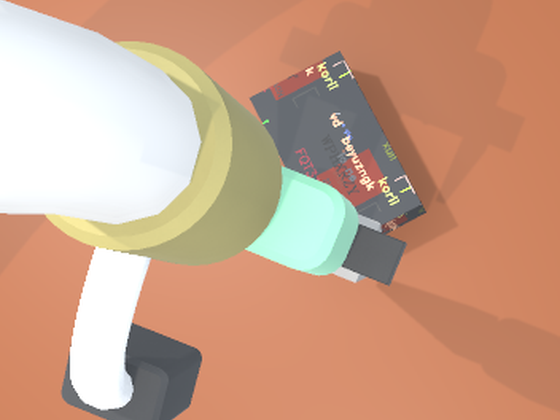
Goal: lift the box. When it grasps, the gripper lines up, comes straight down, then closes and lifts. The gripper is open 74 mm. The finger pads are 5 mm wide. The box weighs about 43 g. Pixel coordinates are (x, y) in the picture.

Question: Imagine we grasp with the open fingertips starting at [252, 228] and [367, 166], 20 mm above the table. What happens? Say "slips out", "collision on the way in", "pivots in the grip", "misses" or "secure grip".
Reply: collision on the way in
